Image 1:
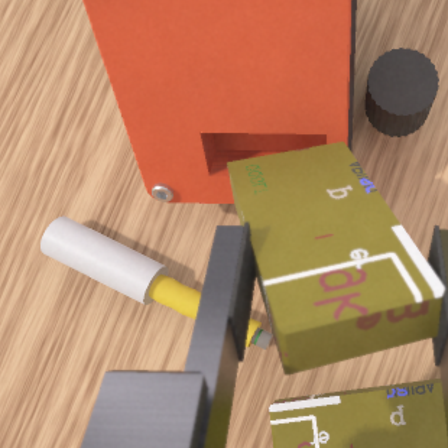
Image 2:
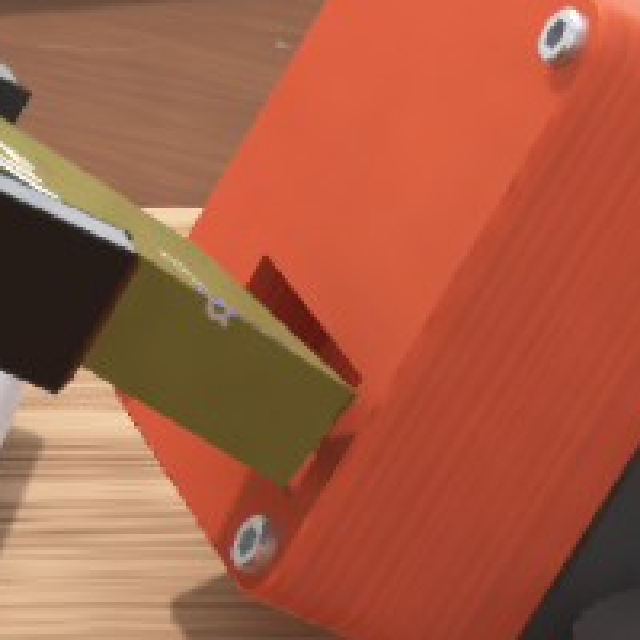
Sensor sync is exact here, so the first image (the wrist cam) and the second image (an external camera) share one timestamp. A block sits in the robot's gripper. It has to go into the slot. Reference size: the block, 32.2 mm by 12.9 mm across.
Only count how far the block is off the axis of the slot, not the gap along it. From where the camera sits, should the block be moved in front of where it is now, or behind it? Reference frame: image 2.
behind
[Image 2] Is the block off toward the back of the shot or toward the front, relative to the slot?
Toward the front
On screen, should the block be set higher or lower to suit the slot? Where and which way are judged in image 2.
higher
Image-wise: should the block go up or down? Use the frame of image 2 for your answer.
Up
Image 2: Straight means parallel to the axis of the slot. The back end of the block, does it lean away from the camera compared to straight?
No
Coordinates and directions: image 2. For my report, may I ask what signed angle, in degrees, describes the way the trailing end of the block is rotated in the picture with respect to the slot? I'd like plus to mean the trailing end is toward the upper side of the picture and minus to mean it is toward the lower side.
+5°
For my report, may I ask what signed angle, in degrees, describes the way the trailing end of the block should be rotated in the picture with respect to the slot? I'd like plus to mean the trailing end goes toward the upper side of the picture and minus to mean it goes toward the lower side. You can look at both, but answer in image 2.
-5°
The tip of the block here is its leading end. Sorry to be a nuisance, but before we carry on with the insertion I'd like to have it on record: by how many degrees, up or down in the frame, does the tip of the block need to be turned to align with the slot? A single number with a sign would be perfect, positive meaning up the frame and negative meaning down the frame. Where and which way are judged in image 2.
+5°
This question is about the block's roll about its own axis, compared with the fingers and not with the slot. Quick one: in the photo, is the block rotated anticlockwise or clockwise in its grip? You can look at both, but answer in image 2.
It's rotated anticlockwise in its grip.
